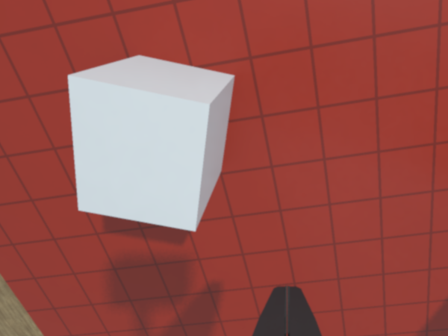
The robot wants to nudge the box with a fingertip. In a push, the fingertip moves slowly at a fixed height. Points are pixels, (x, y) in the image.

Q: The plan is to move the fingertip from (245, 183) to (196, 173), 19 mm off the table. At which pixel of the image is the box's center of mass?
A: (164, 135)

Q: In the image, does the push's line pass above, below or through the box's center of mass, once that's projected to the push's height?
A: Below it

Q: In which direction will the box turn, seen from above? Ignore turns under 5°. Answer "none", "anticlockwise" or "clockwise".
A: clockwise
